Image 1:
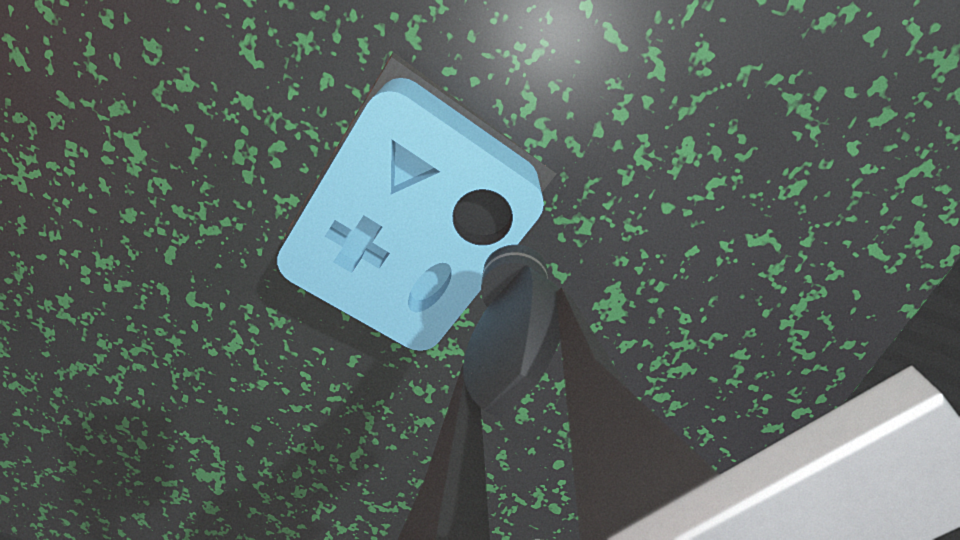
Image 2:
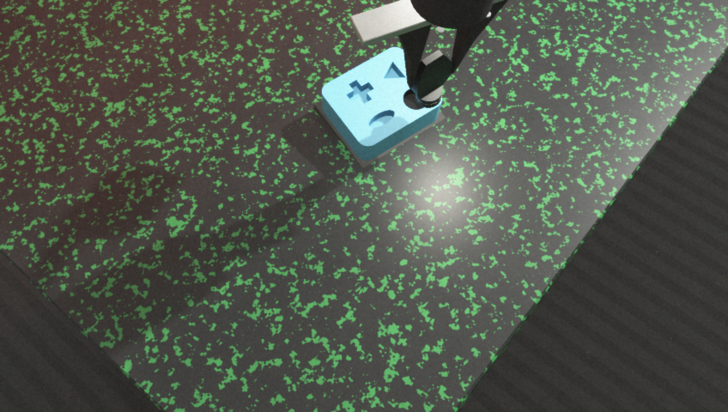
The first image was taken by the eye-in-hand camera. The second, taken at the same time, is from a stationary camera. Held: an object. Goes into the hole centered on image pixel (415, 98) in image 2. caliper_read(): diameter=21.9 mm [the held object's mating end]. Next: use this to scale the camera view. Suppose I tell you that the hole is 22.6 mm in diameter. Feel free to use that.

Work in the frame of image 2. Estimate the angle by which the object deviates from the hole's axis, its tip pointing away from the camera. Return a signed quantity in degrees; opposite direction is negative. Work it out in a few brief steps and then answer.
Tip at (428, 97)
50 mm back along its center line: (431, 64)
If it were straight, that would be at (436, 61)
The difference has a component of 4.0 px closer to the camera
At about 1.09 px/mm, that's 4.0 / 1.09 = 3.7 mm
Its rear end leans asin(3.7 / 50) = 4° that way, so its tip points farther from the camera
Final answer: +4
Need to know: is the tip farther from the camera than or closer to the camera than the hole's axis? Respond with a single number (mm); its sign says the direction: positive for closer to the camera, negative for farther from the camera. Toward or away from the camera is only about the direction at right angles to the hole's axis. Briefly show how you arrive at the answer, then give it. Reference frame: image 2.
Image 2: tip at (428, 97), hole at (415, 98)
Image 1: tip at (515, 270), hole at (482, 218)
Let g be the gap along the axis, d the offset away from image 2's camera, and s the offset to the right in image 2
s ≈ 10.2 mm
In image 2 it looks 3.4 mm out along the axis: 0.54 g + 0.84 d - 0.01 s = 3.4
In image 1 it looks 17.7 mm out along the axis: 0.38 g - 0.91 d - 0.14 s = 17.7
Solving: g = 23.8 mm, d = -11.1 mm
Final answer: +11.1
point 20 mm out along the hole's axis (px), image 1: (481, 240)
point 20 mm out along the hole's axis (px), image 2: (418, 86)
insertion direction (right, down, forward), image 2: [-0.04, 0.39, 0.92]
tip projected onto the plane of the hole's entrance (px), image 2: (424, 111)
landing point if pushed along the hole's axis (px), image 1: (512, 242)
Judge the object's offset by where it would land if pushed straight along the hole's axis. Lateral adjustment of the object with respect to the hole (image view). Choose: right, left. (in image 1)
Left
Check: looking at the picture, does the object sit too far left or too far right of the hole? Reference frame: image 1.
Too far right
